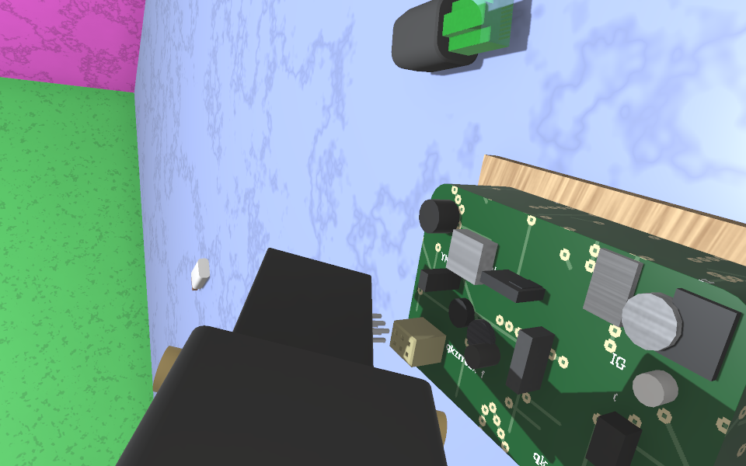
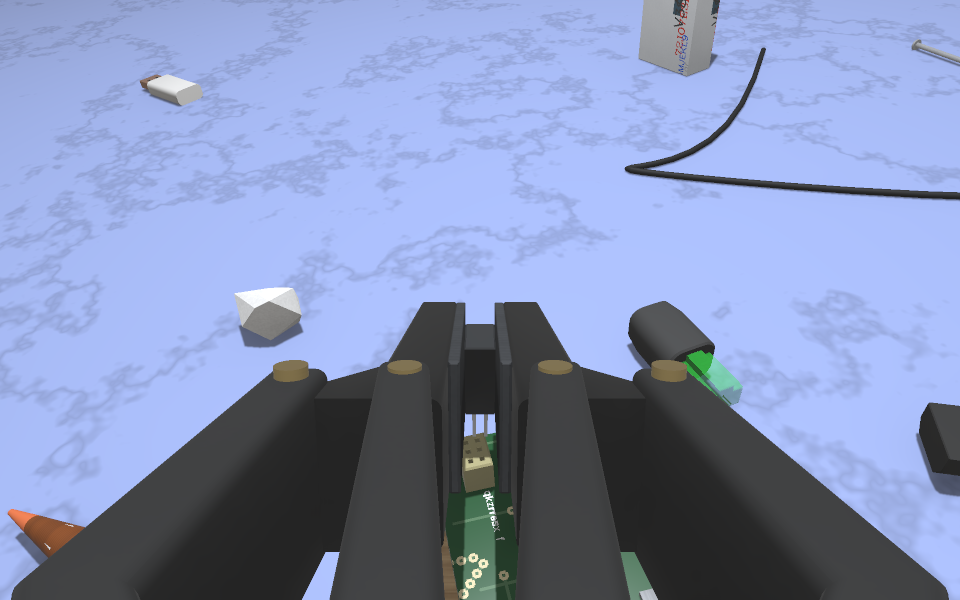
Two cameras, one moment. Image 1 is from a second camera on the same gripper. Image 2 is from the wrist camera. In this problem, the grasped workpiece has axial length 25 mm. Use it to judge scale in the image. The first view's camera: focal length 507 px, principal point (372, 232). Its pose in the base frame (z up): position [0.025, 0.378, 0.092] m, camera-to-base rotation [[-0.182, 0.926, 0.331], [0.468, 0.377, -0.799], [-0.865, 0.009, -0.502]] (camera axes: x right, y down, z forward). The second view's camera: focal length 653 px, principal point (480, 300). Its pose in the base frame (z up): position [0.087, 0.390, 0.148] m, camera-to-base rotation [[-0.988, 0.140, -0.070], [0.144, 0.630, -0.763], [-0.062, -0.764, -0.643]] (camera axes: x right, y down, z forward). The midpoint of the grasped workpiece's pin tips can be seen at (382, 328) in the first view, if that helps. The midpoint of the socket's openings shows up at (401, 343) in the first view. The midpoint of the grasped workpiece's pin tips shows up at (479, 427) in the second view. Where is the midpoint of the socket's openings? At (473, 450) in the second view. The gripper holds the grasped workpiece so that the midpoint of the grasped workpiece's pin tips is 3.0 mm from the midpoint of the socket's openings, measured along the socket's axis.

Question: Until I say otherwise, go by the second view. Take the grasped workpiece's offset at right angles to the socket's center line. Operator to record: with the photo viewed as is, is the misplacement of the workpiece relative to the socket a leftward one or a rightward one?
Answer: Rightward

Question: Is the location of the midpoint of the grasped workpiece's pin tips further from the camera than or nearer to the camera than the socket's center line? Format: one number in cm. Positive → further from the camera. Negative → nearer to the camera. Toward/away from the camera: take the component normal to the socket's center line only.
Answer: 0.37

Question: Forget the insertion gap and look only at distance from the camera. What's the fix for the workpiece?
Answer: Move it toward the camera.
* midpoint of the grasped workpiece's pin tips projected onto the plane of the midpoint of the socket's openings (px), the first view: (394, 326)
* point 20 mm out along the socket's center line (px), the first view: (316, 355)
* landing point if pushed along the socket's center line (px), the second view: (480, 435)

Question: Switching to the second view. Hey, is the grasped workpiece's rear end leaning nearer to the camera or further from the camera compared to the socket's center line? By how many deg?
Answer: further, 7.7°

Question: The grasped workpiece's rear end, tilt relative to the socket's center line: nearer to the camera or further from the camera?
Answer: further
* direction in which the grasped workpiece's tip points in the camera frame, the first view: [0.90, 0.11, 0.42]
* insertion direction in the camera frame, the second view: [0.06, 0.76, 0.64]

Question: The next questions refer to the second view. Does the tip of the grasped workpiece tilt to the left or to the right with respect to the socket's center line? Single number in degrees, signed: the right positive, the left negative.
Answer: -4.2

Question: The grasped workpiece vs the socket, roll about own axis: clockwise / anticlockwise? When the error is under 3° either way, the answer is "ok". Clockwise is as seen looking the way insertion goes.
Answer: clockwise
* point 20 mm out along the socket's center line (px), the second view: (467, 388)
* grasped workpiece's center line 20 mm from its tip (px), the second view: (479, 354)
